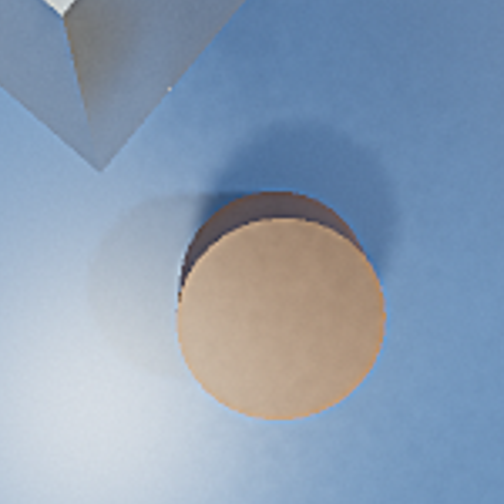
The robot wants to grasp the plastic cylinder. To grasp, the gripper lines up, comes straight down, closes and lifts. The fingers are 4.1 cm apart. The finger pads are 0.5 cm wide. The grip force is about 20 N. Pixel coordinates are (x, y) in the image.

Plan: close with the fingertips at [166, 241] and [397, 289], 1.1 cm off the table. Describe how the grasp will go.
It's held firmly, and lifts cleanly.
